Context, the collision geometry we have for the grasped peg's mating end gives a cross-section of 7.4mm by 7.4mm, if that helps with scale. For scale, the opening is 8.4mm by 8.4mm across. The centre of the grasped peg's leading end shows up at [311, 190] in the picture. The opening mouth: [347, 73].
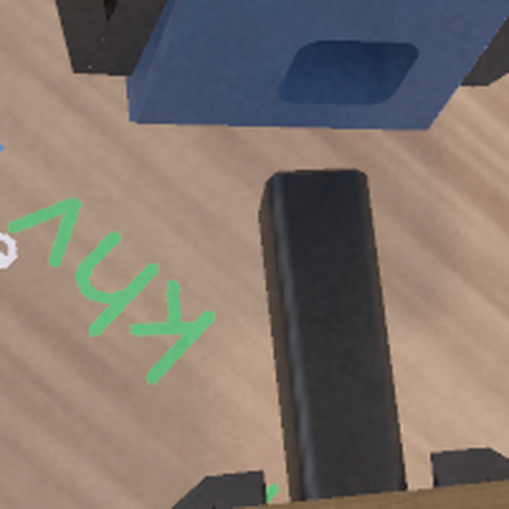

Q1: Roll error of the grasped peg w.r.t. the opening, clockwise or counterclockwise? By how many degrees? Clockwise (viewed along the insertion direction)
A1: counterclockwise, 8 degrees
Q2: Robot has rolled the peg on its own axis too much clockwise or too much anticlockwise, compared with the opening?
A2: anticlockwise
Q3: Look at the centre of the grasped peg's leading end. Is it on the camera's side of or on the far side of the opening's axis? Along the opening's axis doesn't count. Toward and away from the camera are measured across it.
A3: far side
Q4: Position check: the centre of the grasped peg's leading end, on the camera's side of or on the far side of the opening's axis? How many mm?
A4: far side, 11 mm
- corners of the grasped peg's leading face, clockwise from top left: [272, 171], [361, 167], [347, 207], [263, 211]
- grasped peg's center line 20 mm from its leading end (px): [342, 452]
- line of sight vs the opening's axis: 62 degrees
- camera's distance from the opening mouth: 12.9 cm
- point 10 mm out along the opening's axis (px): [364, 211]
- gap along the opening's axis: 3 mm
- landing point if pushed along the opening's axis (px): [306, 151]
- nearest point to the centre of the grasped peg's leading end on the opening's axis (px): [352, 115]
